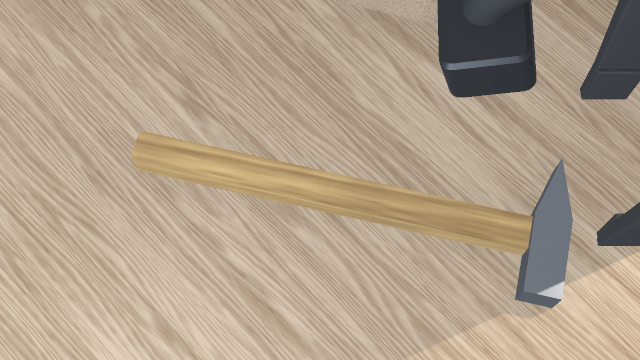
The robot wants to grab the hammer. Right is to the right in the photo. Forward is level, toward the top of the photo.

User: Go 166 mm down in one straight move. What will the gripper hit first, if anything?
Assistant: The hammer
